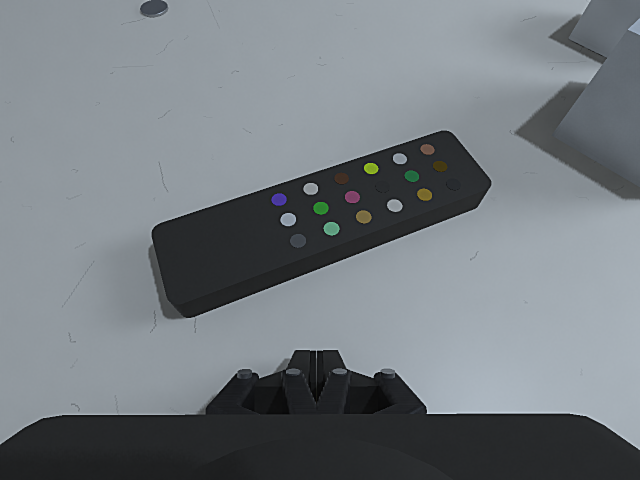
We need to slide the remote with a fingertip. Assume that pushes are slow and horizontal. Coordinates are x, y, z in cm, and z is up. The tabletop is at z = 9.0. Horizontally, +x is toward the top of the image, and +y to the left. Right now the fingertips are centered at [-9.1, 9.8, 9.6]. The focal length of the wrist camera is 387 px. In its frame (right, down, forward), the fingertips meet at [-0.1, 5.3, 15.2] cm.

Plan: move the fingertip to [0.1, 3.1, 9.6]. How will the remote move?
It slides, and turns counterclockwise by about 15° (seen from above).

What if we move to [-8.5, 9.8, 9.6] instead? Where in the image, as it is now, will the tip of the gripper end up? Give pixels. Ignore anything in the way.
[316, 361]

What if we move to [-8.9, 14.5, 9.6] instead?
[197, 371]
